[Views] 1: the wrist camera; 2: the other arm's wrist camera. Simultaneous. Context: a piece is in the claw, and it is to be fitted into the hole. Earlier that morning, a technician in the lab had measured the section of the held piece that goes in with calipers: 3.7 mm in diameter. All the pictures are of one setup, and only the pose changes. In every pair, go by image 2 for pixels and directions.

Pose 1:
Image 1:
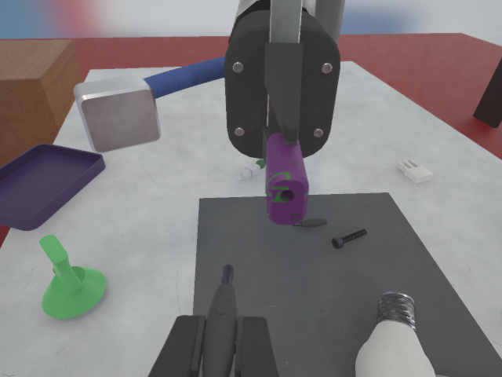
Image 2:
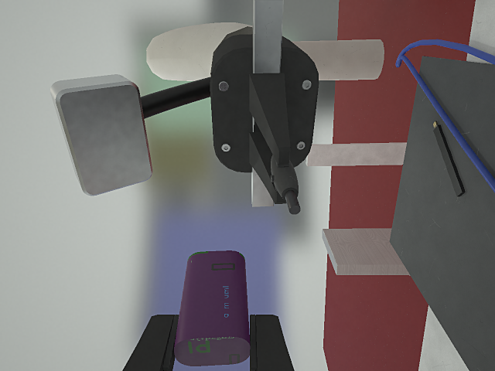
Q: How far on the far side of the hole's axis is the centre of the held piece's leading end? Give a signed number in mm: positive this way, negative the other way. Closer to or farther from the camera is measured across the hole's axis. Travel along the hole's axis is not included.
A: -15.9
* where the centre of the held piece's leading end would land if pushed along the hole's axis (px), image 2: (296,215)

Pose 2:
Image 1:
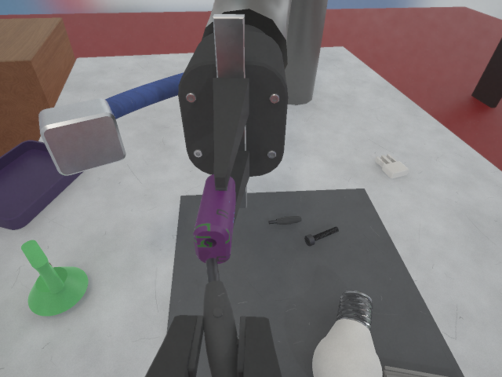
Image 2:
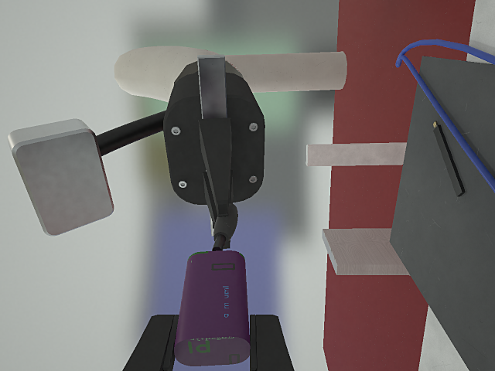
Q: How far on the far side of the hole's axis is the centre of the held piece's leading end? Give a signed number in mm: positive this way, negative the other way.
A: 0.6
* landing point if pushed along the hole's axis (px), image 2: (216,262)

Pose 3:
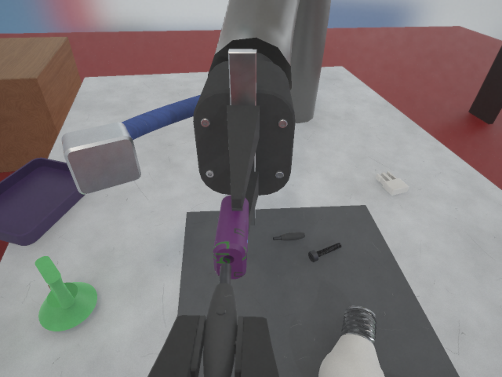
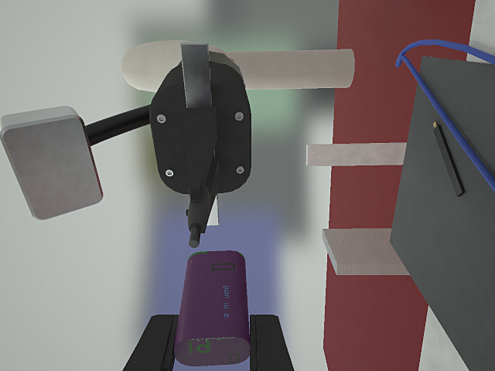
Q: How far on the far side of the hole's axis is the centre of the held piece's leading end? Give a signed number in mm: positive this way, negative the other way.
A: 1.0
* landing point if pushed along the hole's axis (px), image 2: (191,262)

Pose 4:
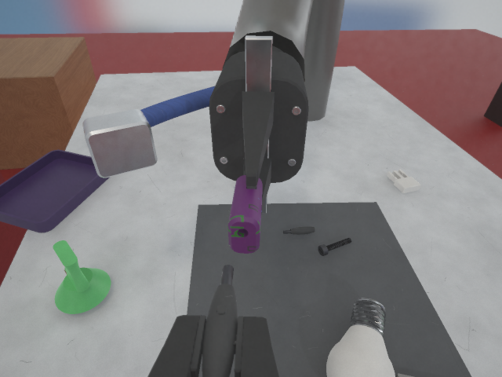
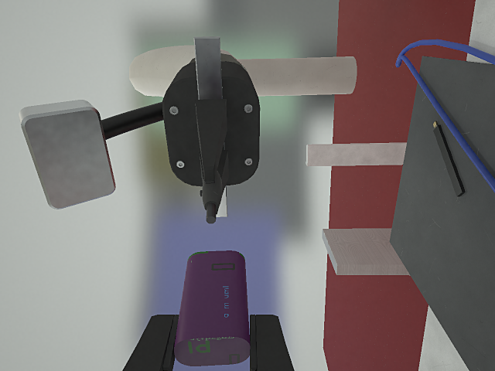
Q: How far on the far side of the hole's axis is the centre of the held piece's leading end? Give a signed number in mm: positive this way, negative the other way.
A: -3.4
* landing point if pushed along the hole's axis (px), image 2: (208,253)

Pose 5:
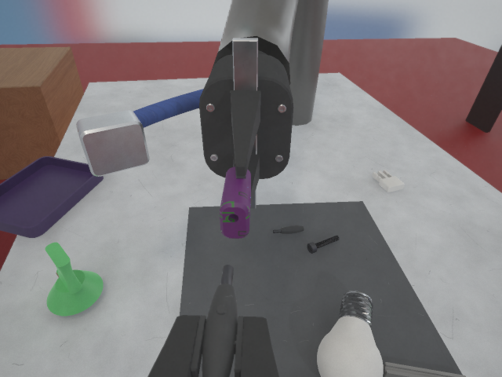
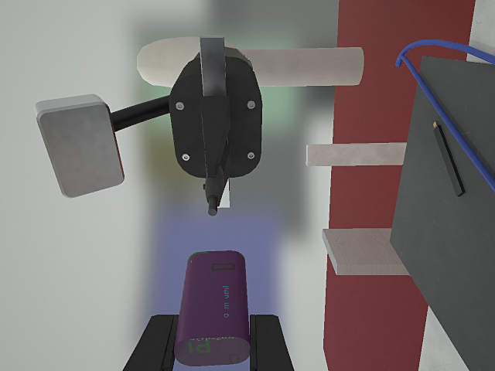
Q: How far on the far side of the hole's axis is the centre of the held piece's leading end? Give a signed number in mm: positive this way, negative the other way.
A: 0.2
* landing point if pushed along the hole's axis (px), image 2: (208,261)

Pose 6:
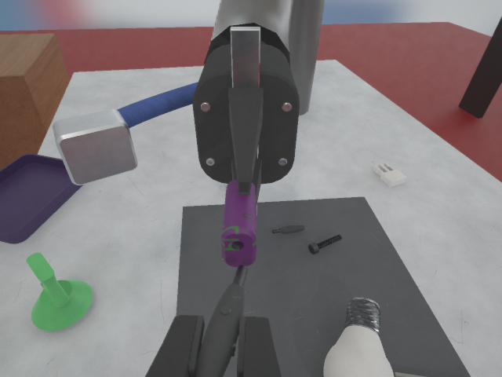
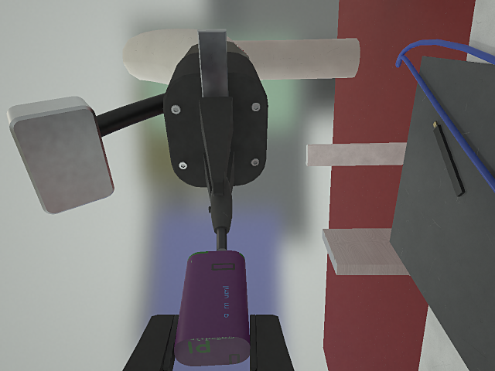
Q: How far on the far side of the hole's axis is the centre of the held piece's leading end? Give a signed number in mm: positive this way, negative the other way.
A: 1.5
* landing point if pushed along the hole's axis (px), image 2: (221,264)
